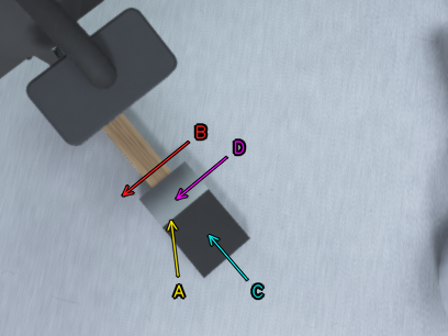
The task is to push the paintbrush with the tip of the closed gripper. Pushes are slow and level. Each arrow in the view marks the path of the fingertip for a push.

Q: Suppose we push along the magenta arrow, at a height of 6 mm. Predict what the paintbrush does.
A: It slides, and turns clockwise by about 15° (seen from above).
